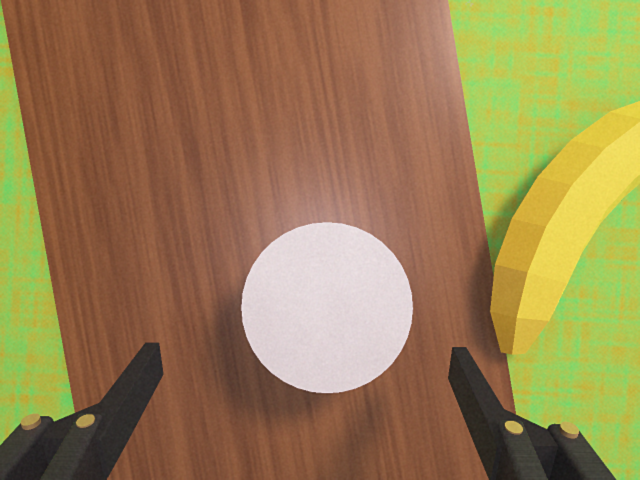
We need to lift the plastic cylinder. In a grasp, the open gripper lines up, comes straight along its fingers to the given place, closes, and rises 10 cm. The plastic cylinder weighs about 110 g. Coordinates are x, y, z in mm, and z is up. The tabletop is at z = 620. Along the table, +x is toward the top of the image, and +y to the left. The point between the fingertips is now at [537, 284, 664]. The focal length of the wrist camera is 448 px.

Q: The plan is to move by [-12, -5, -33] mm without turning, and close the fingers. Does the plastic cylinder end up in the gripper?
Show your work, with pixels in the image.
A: Open fingertips: [199, 364] and [438, 368]
Their height above the table: 11 mm
Way in: clear.
The fingers overlap it by 24 mm from their tips.
They meet a corner or a slope.
That's too steep for friction to hold.
Answer: No.
